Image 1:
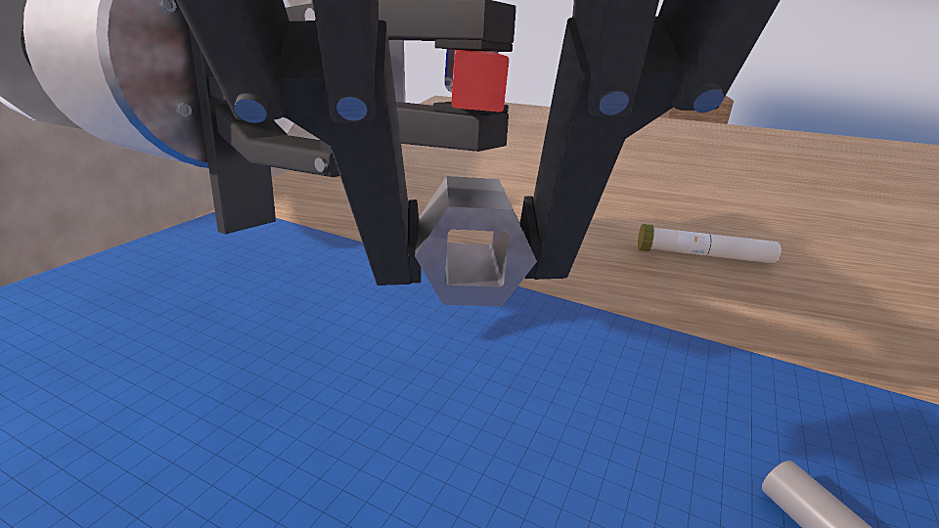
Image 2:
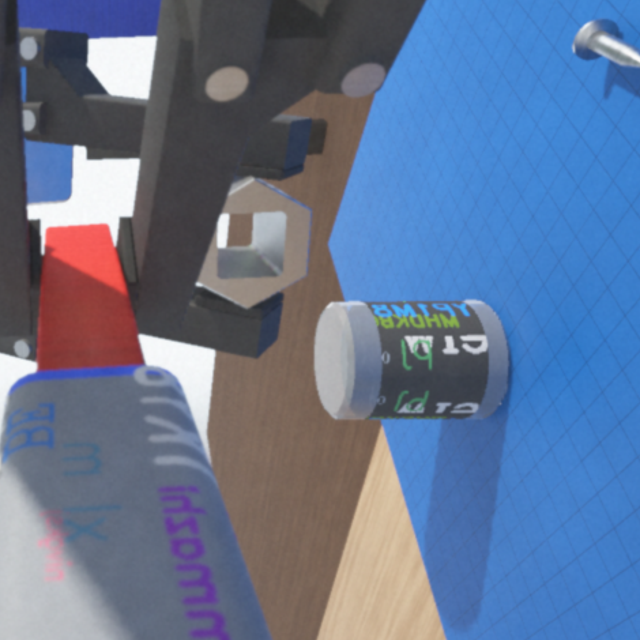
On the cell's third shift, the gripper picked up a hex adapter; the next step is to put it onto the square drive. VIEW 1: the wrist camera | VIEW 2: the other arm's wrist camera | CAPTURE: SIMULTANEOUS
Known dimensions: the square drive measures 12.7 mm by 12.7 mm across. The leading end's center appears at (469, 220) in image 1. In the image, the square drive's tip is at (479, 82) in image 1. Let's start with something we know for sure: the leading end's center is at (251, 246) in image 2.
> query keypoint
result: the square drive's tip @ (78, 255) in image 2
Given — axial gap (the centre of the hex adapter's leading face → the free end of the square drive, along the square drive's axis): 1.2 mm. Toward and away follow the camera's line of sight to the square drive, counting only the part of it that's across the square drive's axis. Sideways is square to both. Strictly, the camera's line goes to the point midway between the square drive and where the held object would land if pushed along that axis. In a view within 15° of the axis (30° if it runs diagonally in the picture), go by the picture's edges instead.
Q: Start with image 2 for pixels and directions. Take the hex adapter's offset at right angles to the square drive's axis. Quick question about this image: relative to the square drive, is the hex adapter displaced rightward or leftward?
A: It's displaced rightward.
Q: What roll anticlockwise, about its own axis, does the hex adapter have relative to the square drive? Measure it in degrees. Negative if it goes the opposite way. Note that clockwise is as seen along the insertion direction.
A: 1
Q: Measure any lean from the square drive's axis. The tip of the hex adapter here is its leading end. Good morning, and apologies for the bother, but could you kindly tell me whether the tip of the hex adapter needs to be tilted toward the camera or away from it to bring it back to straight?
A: Away
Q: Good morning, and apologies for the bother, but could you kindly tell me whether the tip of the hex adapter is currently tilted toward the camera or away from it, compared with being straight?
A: Toward
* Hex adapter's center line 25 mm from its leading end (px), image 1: (476, 258)
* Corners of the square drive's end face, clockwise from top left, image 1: (455, 50), (509, 56), (503, 112), (451, 107)
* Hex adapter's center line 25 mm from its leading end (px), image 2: (224, 219)
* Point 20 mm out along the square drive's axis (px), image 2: (76, 229)
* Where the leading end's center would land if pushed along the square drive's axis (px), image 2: (252, 247)
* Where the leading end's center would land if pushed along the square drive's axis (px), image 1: (469, 218)
